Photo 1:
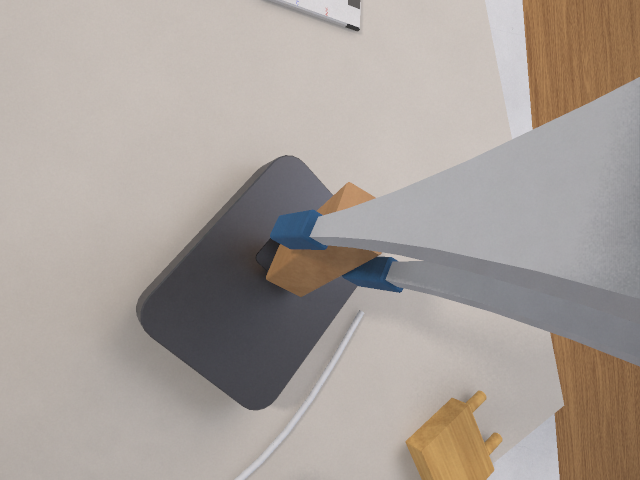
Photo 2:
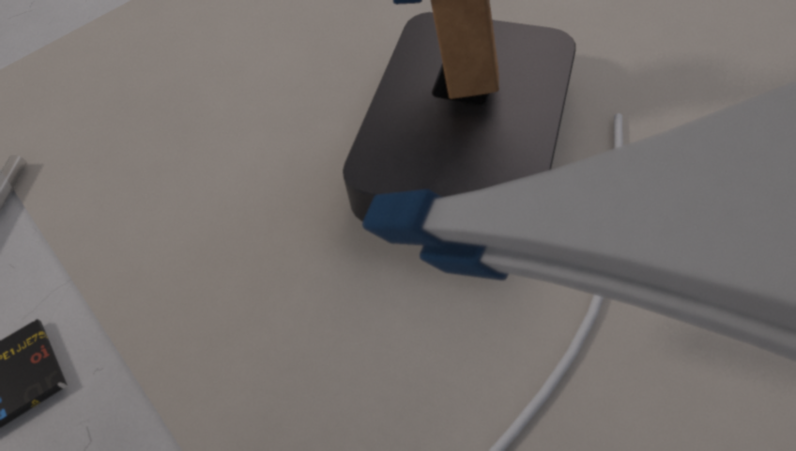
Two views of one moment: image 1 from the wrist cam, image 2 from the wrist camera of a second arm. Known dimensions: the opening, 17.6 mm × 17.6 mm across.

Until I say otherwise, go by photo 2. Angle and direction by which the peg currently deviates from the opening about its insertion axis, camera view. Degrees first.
12.8° counterclockwise

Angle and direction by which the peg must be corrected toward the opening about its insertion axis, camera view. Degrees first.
12.8° clockwise

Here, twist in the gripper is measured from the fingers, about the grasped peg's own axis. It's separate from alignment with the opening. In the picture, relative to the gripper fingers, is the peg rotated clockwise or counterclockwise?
It's rotated clockwise.

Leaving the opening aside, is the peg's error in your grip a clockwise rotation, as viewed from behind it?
Yes

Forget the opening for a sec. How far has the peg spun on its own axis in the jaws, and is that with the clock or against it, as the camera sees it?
4.2 degrees with the clock

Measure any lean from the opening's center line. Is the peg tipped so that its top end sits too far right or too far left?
left

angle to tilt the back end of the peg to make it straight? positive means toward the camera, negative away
+14.6°

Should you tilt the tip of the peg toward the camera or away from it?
away

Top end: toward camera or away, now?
away

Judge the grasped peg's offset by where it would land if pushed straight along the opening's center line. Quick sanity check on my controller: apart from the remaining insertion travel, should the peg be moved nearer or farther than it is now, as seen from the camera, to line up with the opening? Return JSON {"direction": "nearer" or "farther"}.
{"direction": "farther"}

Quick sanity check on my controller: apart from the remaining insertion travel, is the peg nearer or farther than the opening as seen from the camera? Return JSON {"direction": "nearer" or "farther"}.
{"direction": "nearer"}

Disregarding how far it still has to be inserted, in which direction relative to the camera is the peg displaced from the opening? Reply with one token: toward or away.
toward

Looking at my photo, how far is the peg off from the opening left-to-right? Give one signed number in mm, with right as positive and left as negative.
+3 mm

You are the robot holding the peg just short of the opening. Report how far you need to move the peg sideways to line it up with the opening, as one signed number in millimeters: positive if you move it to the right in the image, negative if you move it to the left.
-3 mm

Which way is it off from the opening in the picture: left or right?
Right
